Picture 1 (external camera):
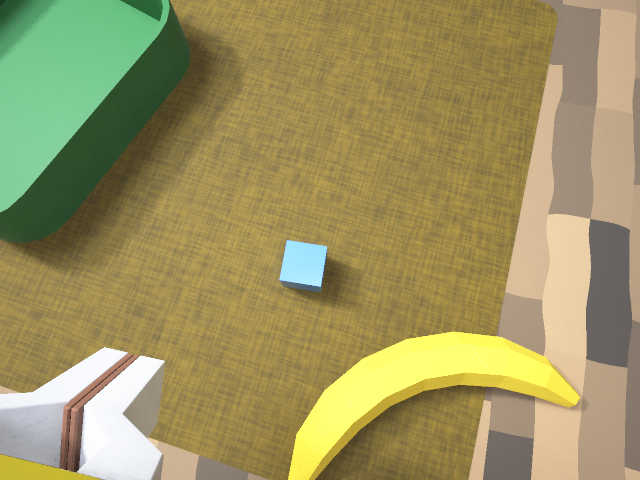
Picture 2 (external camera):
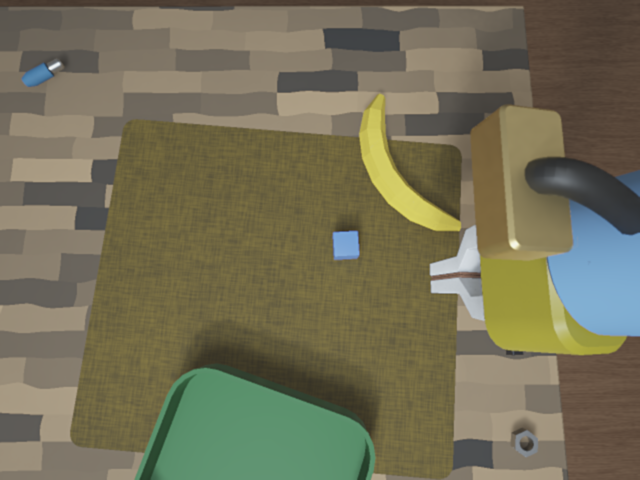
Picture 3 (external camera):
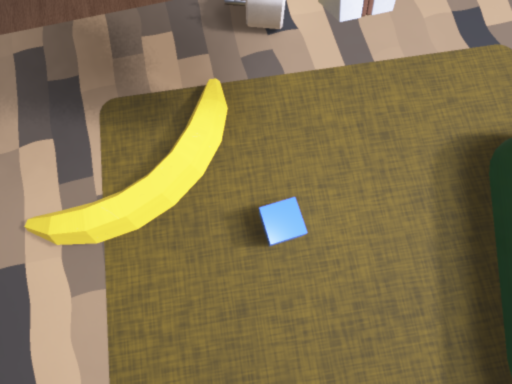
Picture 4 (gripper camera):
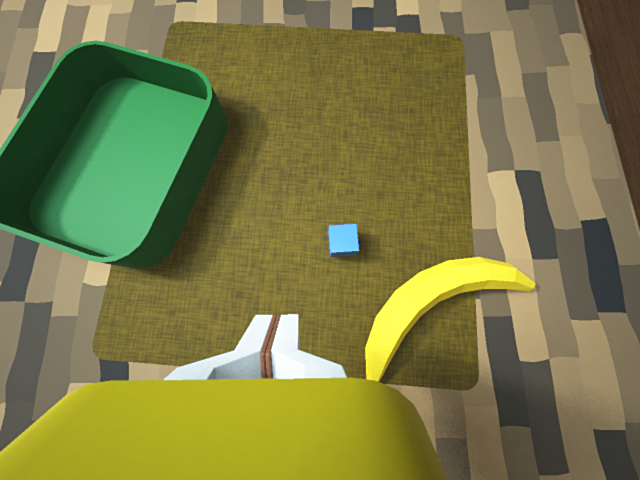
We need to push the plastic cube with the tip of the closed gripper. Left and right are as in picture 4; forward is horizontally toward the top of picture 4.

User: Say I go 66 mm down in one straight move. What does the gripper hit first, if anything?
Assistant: Nothing
